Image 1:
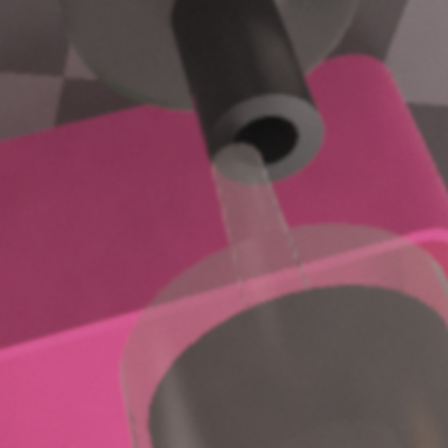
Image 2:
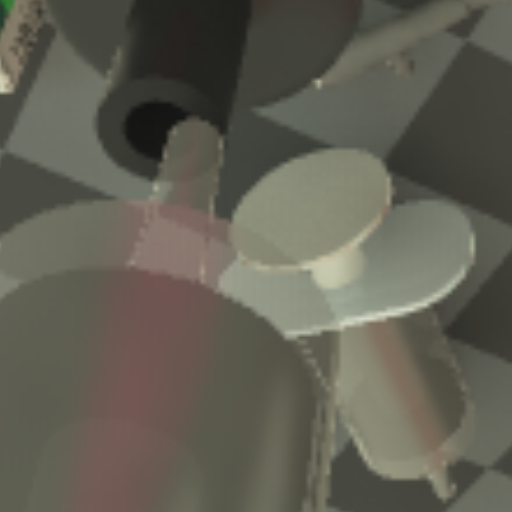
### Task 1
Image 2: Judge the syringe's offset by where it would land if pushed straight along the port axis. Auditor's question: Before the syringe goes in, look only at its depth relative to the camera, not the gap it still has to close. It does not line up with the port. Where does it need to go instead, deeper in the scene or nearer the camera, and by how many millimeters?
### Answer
Deeper in the scene, 0.9 mm

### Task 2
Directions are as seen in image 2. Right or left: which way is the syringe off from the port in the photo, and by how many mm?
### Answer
Right, 2.7 mm

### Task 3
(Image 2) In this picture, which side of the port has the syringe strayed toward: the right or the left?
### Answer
It has strayed toward the right.

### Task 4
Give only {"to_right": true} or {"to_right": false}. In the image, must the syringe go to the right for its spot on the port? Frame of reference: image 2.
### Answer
{"to_right": false}
